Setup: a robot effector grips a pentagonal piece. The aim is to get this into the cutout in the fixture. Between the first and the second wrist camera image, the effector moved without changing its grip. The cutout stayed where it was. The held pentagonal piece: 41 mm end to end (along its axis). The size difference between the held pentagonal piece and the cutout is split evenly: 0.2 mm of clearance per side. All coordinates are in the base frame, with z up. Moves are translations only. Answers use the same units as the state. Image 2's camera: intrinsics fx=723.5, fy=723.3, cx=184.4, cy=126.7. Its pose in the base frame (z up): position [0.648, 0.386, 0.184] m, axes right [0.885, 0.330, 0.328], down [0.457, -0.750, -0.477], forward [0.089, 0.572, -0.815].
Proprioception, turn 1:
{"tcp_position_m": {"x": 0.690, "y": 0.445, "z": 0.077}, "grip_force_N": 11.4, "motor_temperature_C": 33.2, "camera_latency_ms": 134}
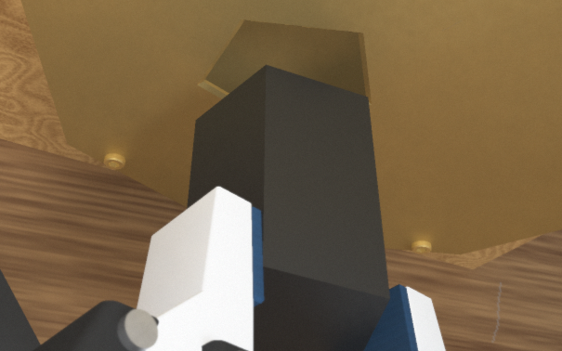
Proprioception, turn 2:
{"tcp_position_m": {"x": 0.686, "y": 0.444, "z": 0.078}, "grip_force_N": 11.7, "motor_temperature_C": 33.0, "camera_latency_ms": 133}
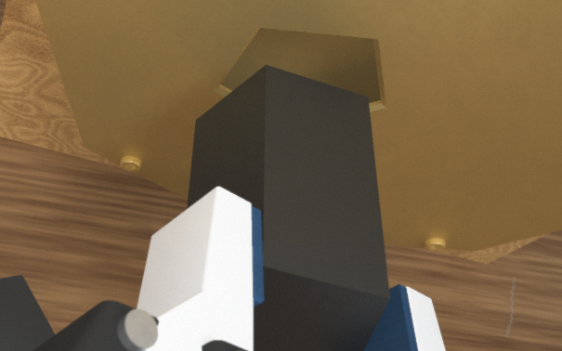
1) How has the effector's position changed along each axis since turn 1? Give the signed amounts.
{"x": -0.004, "y": -0.001, "z": 0.001}

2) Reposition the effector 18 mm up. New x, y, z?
{"x": 0.686, "y": 0.444, "z": 0.096}
